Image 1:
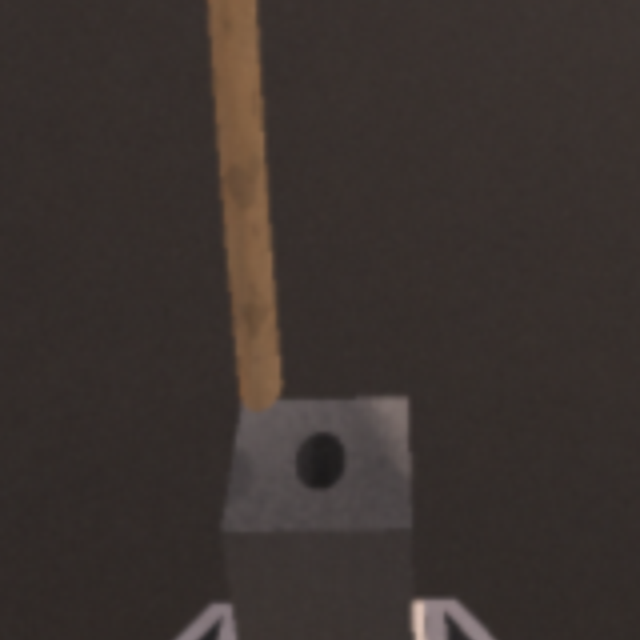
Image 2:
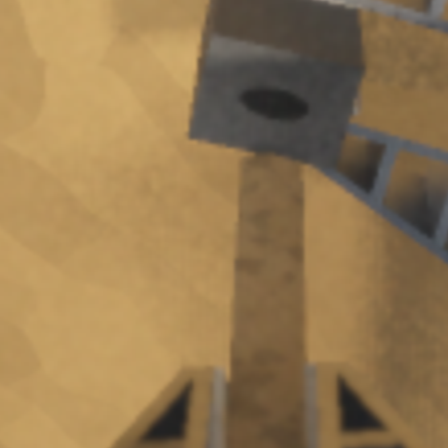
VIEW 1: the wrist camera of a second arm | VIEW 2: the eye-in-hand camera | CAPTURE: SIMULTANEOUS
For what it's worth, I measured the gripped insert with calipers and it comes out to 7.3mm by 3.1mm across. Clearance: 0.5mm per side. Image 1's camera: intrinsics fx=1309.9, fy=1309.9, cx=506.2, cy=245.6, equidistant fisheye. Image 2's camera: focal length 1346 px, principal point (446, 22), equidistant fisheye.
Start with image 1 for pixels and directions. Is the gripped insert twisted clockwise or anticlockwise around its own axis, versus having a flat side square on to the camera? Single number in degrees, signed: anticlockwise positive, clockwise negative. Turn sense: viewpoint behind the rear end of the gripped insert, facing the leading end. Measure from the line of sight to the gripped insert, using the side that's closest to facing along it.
-7
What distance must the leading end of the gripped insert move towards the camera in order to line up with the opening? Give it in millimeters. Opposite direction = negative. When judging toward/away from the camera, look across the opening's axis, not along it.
-0.3
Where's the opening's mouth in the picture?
(320, 460)
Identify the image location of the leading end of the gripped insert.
(261, 386)
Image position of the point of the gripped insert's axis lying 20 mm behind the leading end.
(241, 141)
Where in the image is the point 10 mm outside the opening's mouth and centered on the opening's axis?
(313, 351)
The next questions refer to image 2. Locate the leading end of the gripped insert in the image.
(272, 166)
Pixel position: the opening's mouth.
(275, 104)
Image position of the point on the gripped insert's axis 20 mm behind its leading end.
(270, 264)
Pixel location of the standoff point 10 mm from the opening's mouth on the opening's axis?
(274, 145)
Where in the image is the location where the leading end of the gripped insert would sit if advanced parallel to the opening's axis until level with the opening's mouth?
(272, 135)
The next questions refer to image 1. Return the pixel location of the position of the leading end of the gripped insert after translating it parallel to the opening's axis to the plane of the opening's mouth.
(268, 466)
